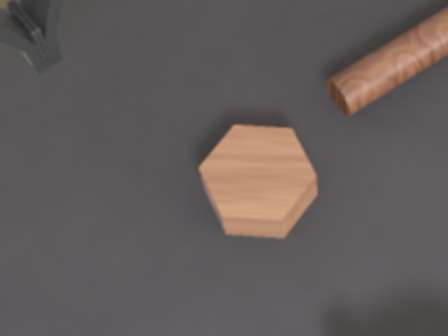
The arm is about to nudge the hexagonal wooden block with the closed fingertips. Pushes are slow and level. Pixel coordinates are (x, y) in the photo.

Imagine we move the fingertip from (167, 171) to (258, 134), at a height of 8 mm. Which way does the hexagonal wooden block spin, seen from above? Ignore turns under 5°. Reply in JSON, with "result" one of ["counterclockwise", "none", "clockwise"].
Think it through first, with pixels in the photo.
In the photo, it goes mostly right.
The center of mass is at (259, 181).
The push's line passes above the center of mass.
Pushing right, above the center of mass, turns it clockwise.
Answer: {"result": "clockwise"}
